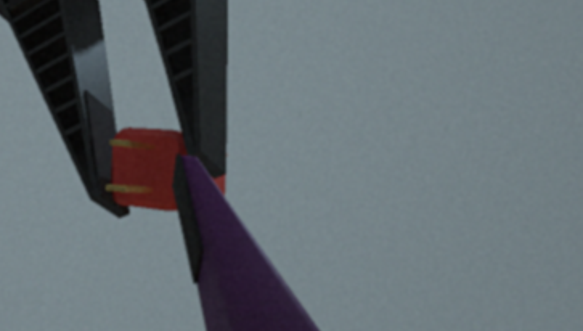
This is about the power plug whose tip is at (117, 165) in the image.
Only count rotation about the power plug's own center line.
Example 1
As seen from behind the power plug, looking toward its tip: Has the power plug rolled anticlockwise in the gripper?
yes
